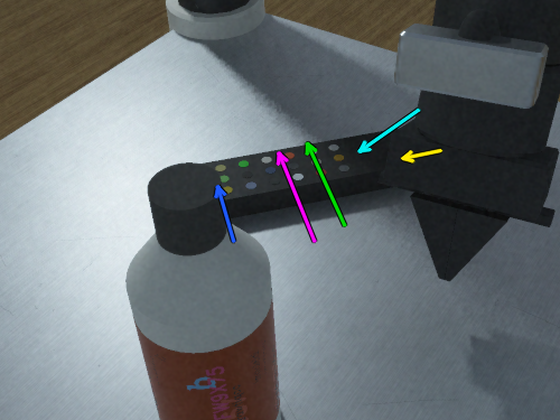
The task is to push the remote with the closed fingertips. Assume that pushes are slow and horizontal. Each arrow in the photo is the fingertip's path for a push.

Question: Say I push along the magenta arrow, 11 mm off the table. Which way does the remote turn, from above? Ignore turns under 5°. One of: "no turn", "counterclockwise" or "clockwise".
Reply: clockwise

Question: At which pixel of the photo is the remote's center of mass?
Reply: [310, 172]

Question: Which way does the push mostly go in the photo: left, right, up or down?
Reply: up

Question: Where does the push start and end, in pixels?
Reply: From [314, 240] to [279, 153]
